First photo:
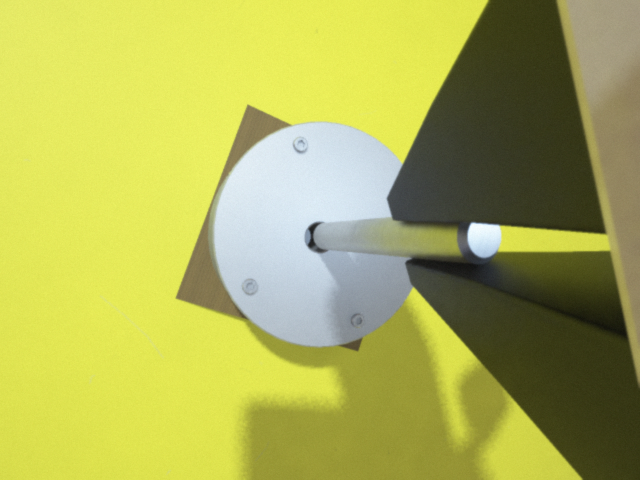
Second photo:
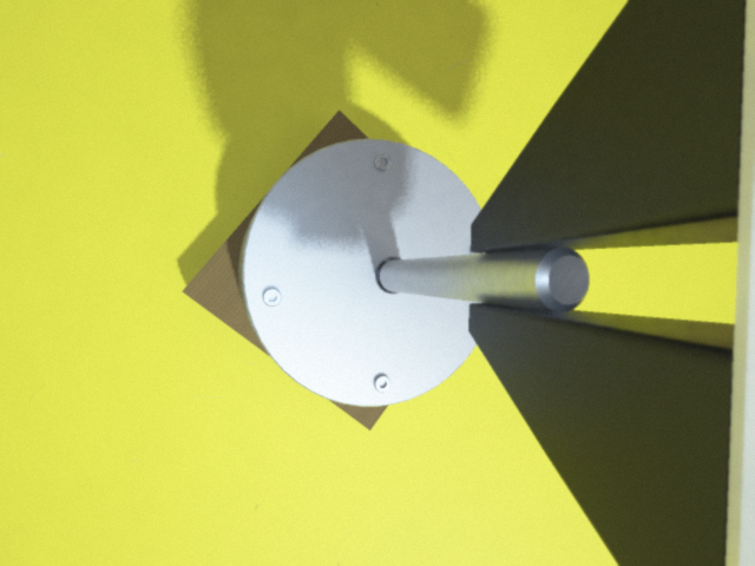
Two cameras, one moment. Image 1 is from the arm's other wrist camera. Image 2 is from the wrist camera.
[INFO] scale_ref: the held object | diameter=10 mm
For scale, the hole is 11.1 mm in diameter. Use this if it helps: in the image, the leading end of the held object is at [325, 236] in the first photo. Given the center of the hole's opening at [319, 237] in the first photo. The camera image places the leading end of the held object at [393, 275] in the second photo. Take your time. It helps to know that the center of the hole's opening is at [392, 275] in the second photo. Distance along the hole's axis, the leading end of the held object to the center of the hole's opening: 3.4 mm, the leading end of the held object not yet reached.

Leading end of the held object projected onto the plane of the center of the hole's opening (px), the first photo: [322, 236]
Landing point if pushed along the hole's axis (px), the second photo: [389, 275]

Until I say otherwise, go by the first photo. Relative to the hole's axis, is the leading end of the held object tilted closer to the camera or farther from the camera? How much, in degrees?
Closer, 1 degree
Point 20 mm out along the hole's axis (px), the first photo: [339, 238]

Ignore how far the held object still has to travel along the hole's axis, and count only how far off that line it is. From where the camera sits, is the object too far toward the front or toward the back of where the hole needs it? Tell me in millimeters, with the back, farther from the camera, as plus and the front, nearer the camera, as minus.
+0.9 mm

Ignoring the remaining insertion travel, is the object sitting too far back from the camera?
Yes.
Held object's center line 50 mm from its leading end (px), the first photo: [396, 236]
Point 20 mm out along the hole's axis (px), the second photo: [417, 275]
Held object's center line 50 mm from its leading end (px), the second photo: [471, 277]
